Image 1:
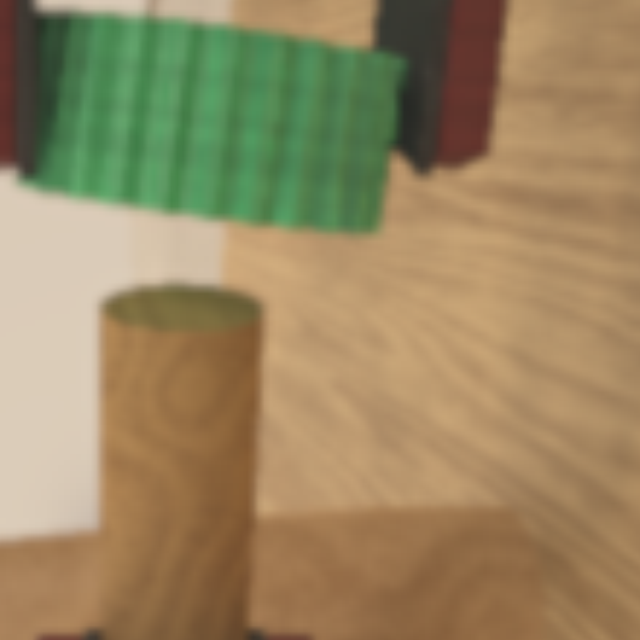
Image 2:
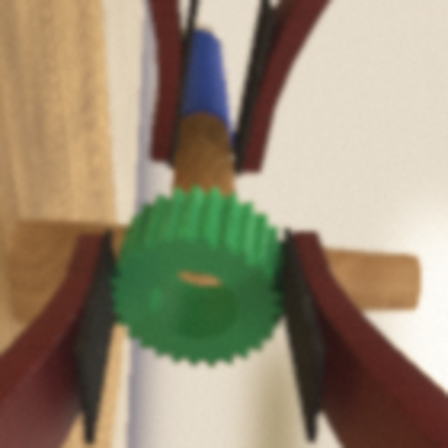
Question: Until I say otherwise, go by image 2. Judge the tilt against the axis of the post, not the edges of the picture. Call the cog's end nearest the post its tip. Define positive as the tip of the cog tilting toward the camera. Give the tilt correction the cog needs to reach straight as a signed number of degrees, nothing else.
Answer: -8

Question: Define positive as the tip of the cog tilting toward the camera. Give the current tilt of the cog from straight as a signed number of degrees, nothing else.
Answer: 8

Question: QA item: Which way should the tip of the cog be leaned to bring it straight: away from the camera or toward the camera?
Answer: The tip should be leaned 8° away from the camera.

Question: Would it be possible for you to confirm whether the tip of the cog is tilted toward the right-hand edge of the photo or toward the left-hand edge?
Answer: It is tilted toward the right-hand edge.

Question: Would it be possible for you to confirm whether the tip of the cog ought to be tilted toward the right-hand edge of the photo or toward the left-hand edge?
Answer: It ought to be tilted toward the left-hand edge.

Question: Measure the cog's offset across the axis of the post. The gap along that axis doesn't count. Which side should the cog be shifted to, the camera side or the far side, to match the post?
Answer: The far side, 4.1 mm.

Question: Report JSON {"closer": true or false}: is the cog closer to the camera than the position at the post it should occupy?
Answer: {"closer": true}
